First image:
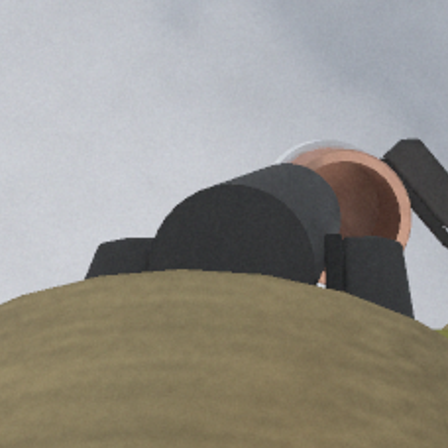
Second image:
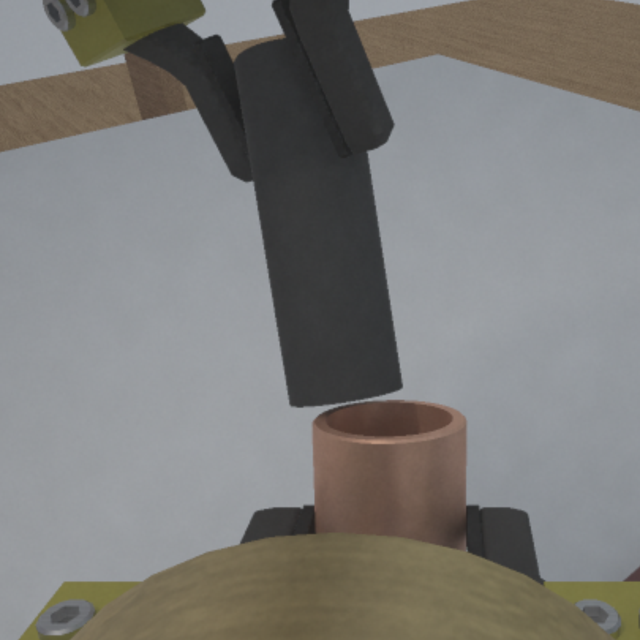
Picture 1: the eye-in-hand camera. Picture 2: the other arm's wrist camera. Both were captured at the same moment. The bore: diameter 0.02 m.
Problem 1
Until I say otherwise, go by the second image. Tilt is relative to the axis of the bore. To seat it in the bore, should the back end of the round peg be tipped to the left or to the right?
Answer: right
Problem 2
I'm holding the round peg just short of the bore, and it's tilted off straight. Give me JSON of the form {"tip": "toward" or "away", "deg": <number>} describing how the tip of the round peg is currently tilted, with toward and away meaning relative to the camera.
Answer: {"tip": "toward", "deg": 7}
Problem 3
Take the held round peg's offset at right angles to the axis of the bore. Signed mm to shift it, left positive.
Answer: -7 mm
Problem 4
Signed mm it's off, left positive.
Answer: 7 mm
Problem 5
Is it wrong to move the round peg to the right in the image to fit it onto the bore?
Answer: No
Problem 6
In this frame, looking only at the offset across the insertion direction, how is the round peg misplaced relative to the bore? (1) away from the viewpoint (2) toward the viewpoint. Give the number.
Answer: 1
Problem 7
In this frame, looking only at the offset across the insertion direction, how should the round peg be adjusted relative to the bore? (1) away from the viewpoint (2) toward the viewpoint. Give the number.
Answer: 2
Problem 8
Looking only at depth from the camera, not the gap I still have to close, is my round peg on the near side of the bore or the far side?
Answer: It's on the far side.
